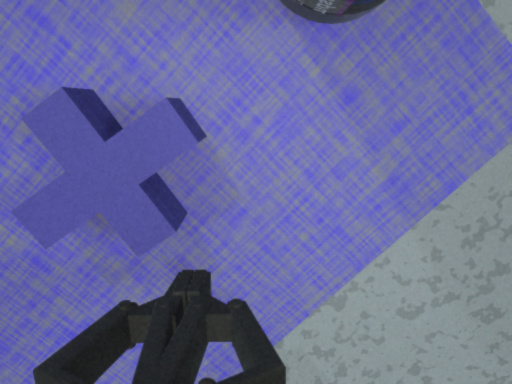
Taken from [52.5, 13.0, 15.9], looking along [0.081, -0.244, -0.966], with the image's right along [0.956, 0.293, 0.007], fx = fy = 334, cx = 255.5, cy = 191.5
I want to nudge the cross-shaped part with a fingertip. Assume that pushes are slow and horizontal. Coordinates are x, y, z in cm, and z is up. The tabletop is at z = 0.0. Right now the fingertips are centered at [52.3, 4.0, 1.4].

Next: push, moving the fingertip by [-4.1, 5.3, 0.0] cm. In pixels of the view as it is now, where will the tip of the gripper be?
[133, 154]

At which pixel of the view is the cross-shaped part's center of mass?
[115, 171]

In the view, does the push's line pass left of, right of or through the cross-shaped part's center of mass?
Right of it

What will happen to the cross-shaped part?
It slides, and turns counterclockwise by about 20° (seen from above).
